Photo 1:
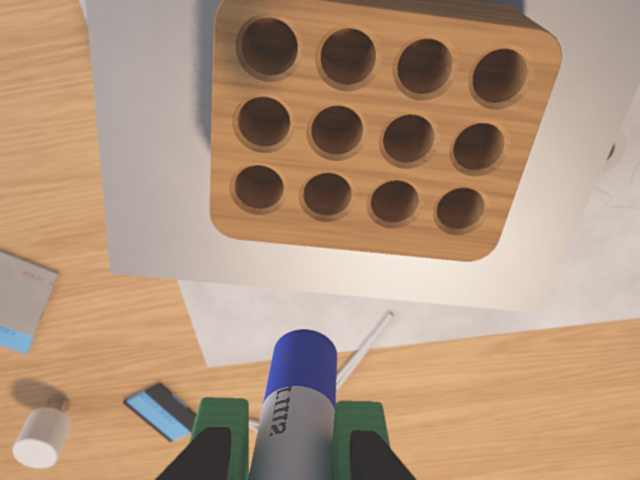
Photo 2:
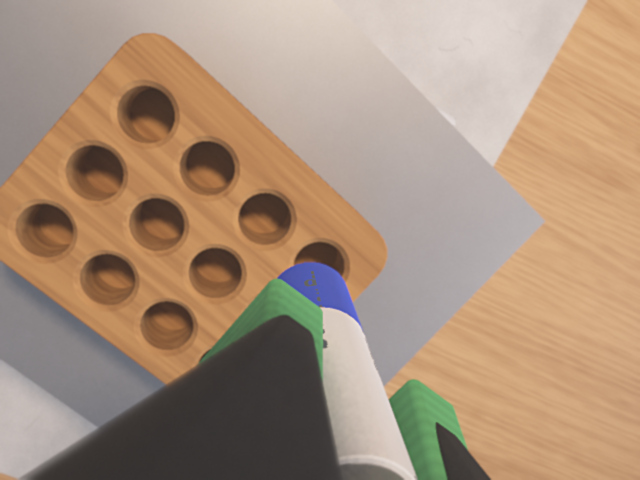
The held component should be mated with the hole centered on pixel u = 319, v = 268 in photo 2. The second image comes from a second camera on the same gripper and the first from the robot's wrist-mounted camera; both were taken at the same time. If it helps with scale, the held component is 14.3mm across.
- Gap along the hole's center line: 67.8 mm
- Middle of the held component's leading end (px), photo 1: (305, 354)
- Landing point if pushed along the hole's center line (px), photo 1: (307, 204)
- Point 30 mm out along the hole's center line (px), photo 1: (250, 241)
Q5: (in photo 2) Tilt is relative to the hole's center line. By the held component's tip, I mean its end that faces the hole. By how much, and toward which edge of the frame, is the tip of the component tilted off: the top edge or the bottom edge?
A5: 6.5° toward the top edge
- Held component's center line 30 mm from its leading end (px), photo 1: (292, 463)
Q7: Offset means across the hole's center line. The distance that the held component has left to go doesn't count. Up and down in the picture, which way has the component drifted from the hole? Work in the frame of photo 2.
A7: Up
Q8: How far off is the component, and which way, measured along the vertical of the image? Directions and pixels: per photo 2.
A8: 13.4 mm toward the top
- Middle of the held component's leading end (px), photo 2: (308, 298)
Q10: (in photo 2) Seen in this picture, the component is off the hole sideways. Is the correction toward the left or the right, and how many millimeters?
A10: Toward the right, 9.2 mm
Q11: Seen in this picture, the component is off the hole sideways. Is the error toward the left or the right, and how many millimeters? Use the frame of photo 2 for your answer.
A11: Toward the left, 9.2 mm
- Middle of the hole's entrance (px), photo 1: (258, 189)
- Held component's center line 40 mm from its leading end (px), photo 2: (339, 448)
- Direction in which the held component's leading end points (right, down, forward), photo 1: [0.05, -0.46, 0.89]
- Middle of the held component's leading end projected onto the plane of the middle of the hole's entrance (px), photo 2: (288, 225)
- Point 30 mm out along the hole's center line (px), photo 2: (332, 300)
